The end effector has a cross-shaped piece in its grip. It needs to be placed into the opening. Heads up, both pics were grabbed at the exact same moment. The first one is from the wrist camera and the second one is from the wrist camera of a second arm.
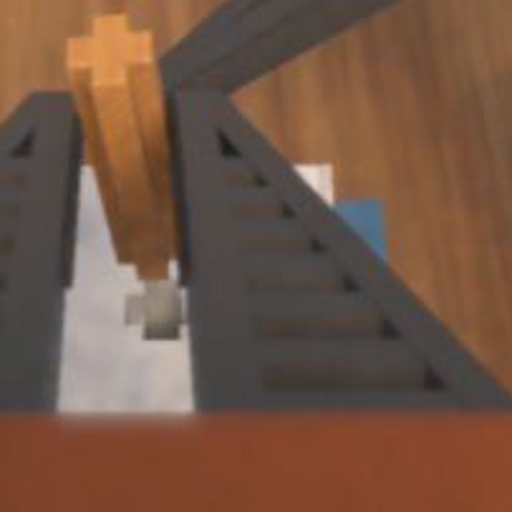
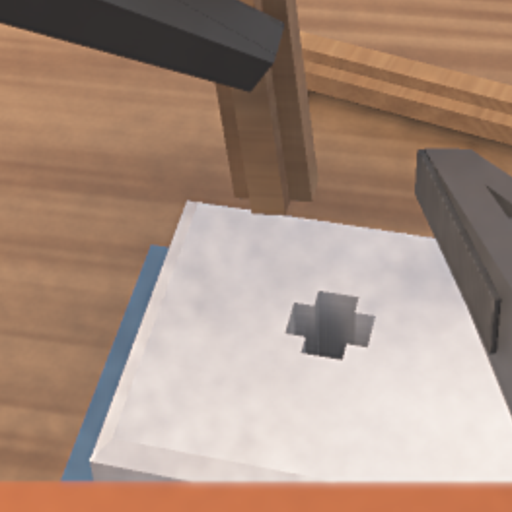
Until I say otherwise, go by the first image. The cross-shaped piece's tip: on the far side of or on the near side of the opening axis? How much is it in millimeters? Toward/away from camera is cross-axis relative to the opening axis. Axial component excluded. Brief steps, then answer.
The first image: lower end at (153, 250), opening at (161, 309)
The second image: lower end at (276, 190), opening at (330, 324)
Let g be the gap along the axis, d the offset away from the first image's camera, and s the offset to the right in the first image
s ≈ -0.4 mm
In the first image it looks 6.3 mm out along the axis: 0.55 g + 0.83 d = 6.3
In the second image it looks 13.1 mm out along the axis: 0.64 g - 0.09 d - 0.76 s = 13.1
Solving: g = 19.3 mm, d = -5.2 mm
=> 5.2 mm to the near side

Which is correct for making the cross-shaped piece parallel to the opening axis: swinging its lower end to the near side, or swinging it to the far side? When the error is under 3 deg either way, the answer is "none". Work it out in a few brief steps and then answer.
If it were straight, the cross-shaped piece would be seen about 36° from end-on
It's seen about 30° from end-on
Its top leans 36 - 30 = 6° to the near side, so its lower end points to the far side
=> near side
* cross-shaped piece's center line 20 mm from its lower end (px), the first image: (130, 147)
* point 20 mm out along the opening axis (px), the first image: (154, 206)
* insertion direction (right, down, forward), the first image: [0.06, 0.65, 0.76]
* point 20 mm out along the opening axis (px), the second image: (329, 192)
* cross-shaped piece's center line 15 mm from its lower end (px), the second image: (258, 67)
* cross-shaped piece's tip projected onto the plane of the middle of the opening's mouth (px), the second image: (281, 316)
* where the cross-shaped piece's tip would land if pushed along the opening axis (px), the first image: (160, 347)

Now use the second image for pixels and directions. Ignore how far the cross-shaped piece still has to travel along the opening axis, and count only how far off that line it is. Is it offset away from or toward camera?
Away

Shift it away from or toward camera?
Toward
